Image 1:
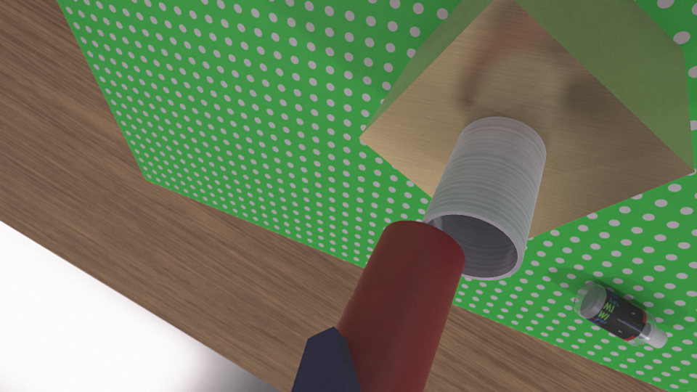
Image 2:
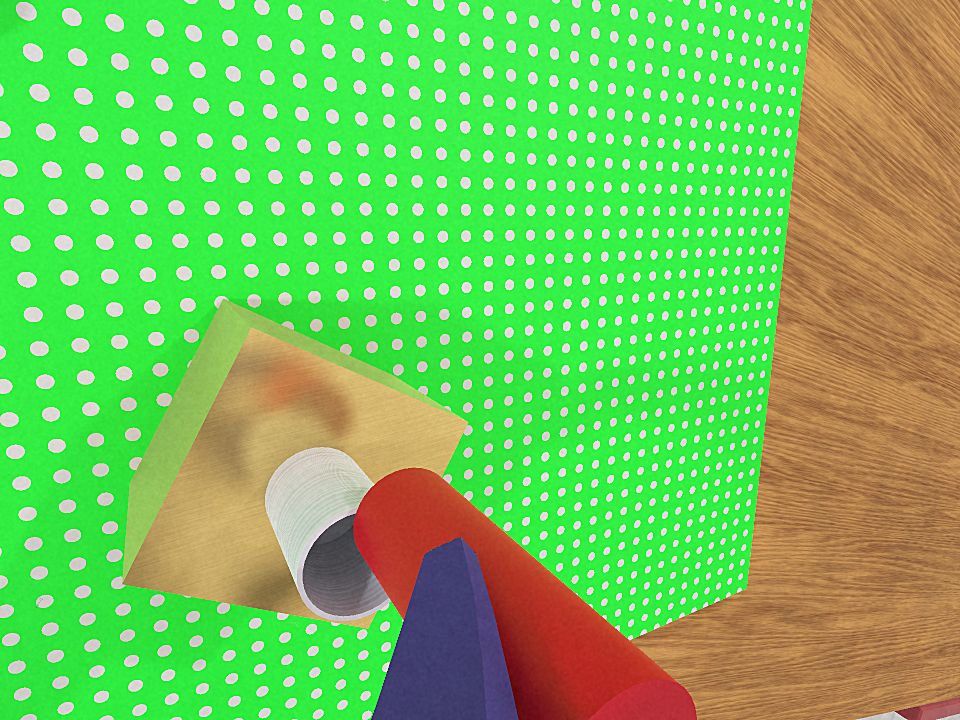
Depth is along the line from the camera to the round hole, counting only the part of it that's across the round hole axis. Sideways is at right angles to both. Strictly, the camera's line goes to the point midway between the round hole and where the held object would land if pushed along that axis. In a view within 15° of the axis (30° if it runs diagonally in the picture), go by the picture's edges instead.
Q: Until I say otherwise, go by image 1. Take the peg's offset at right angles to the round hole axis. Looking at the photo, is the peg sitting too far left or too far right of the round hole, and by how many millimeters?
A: Too far left, 12.8 mm

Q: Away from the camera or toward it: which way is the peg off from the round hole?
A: away
